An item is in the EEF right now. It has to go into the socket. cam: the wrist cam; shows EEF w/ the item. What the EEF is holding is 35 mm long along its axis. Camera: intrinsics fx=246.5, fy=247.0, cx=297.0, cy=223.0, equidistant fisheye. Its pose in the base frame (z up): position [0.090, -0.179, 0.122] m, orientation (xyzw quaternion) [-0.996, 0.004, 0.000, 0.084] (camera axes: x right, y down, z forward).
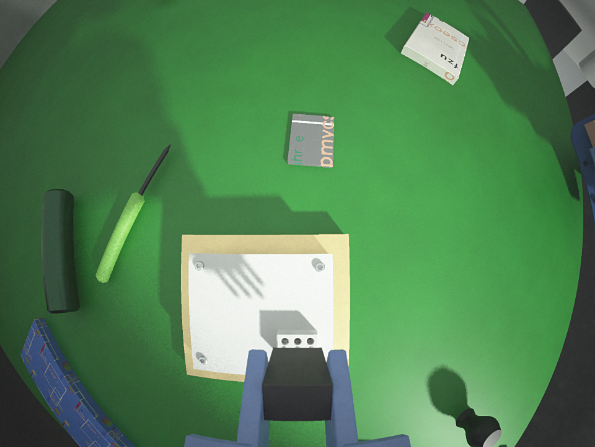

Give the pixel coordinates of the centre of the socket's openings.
[297, 347]
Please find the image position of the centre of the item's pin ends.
[297, 354]
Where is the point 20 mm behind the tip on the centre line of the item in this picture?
[297, 377]
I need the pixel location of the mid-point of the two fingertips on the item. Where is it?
[297, 366]
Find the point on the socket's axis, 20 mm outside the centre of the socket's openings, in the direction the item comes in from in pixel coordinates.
[297, 366]
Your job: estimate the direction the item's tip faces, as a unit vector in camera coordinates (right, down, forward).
[0.00, 0.17, 0.99]
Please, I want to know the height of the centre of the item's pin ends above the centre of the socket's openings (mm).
8.8
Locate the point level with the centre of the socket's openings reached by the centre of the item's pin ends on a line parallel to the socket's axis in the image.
[297, 347]
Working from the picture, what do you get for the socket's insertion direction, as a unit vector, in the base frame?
[0.00, 0.00, -1.00]
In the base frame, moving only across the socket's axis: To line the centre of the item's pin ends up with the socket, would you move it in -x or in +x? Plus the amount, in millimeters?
0.0 mm
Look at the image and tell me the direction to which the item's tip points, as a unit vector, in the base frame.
[0.00, 0.00, -1.00]
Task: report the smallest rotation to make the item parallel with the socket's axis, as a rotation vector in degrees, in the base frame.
[0, 0, 0]
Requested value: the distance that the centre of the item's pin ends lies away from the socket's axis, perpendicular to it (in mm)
0.0
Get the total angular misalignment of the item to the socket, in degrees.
0
